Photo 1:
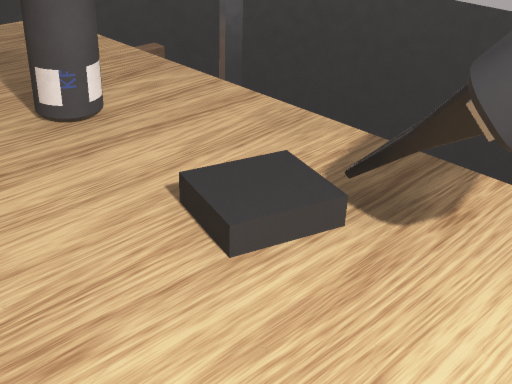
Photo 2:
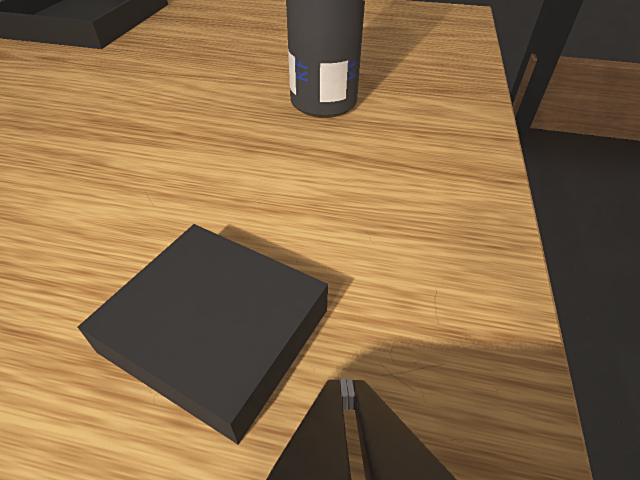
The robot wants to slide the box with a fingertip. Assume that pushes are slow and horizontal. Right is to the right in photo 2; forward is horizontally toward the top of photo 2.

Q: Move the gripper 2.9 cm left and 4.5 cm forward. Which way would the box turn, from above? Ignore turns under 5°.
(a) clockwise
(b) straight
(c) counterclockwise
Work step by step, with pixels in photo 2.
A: The push goes from (345, 385) to (276, 289).
In photo 2, it goes mostly up.
The center of mass is at (212, 318). Projected to the push's height, it's at (211, 313).
The push's line passes right of the center of mass.
Pushing up, right of the center of mass, turns it counterclockwise.
Answer: c
